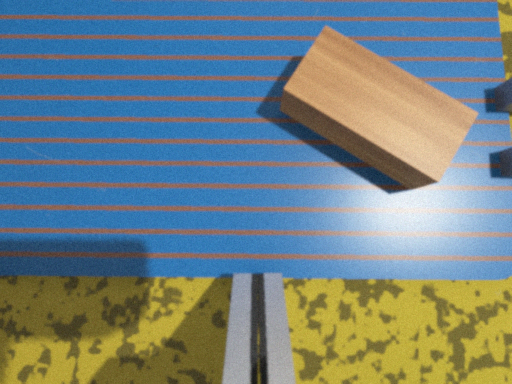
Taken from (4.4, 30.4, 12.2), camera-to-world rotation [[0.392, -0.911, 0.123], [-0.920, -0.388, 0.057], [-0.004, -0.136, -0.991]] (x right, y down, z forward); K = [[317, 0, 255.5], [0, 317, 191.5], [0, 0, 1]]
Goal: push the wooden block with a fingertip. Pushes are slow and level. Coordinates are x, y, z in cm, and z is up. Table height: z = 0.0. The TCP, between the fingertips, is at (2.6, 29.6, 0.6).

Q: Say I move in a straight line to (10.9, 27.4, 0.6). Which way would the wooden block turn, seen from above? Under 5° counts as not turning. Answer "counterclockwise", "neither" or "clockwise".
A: counterclockwise
